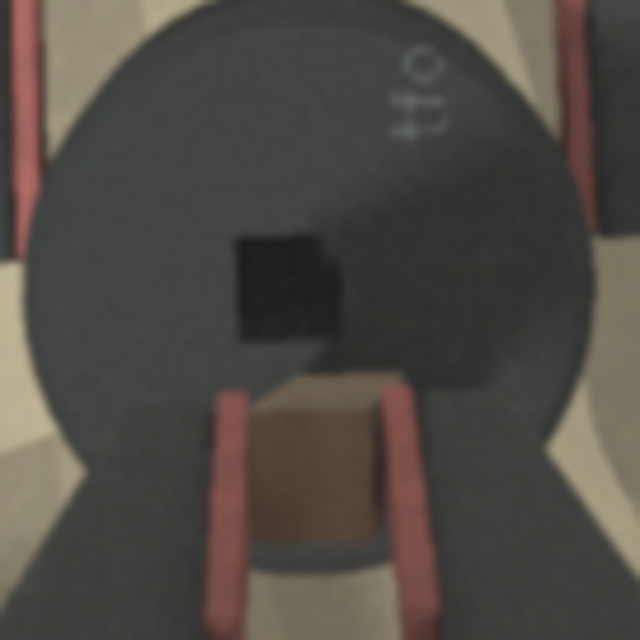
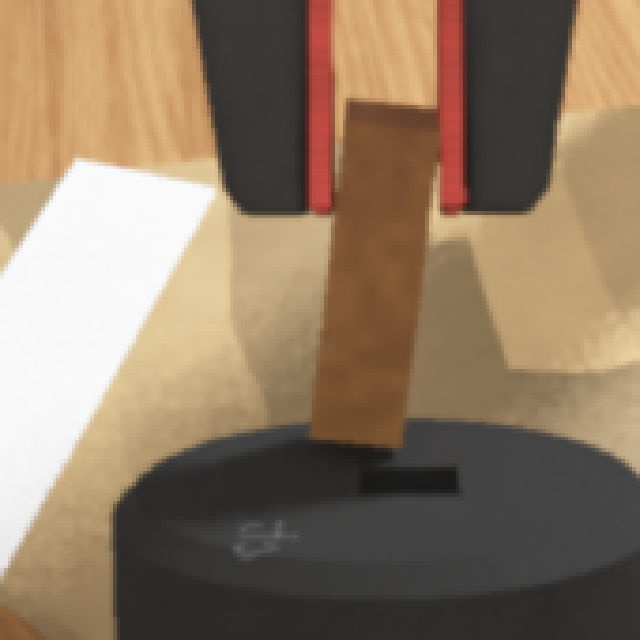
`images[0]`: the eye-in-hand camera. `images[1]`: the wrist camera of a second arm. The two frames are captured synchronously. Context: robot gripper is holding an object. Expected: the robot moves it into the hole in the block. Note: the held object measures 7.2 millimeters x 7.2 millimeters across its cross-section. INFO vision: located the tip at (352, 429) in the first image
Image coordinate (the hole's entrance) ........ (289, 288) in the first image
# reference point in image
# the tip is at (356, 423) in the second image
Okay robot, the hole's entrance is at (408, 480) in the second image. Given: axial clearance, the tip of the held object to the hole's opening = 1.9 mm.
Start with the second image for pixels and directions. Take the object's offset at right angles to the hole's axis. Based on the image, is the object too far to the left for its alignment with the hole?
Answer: Yes

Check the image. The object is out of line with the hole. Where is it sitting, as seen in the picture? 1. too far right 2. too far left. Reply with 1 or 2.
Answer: 2

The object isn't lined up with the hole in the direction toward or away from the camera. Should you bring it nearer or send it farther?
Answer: Nearer

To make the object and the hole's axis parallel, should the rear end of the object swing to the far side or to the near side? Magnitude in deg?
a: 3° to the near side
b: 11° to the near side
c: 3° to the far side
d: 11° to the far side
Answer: d
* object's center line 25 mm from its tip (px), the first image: (309, 474)
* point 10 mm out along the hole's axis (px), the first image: (288, 322)
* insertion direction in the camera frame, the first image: [-0.02, 0.02, 1.00]
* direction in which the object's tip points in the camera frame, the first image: [0.10, 0.21, 0.97]
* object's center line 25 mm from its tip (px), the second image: (391, 123)
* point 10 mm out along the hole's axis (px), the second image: (407, 348)
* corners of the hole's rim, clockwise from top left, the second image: (358, 466), (456, 465), (461, 494), (357, 495)
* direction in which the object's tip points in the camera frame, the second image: [-0.12, 0.94, 0.31]
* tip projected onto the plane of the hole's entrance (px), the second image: (356, 447)
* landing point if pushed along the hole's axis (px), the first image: (351, 421)

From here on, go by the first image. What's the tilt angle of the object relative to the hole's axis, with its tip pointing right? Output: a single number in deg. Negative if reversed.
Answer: 7

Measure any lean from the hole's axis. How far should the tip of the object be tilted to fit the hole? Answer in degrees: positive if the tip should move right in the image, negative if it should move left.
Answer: -7°
